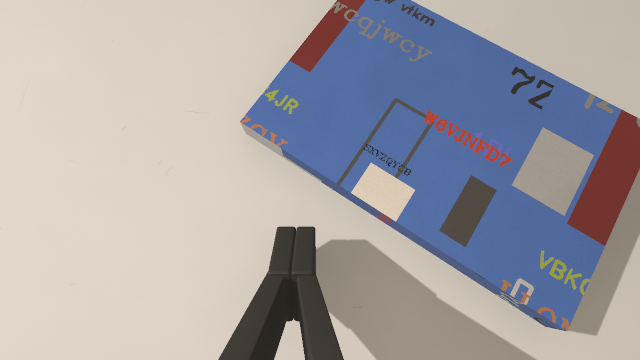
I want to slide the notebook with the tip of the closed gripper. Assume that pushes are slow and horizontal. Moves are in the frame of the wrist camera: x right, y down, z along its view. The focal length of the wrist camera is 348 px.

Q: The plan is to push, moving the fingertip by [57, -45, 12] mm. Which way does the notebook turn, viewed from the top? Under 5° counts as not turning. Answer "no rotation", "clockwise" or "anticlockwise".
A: no rotation
